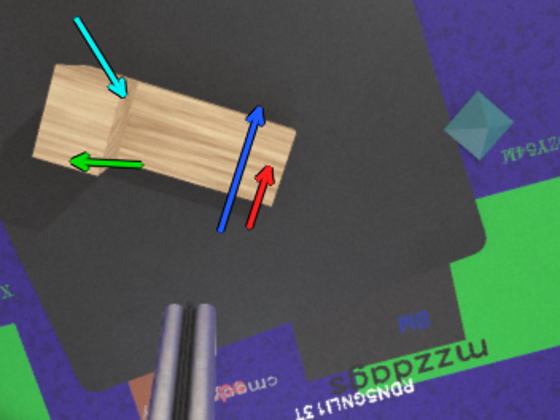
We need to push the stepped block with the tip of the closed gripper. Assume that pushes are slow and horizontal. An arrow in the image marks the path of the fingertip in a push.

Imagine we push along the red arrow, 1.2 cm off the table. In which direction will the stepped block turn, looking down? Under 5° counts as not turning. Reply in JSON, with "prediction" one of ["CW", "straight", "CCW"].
{"prediction": "CCW"}

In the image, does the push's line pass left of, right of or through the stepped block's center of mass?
Right of it

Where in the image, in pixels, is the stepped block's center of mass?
(144, 128)

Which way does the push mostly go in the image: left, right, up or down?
up

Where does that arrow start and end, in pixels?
From (249, 226) to (268, 168)
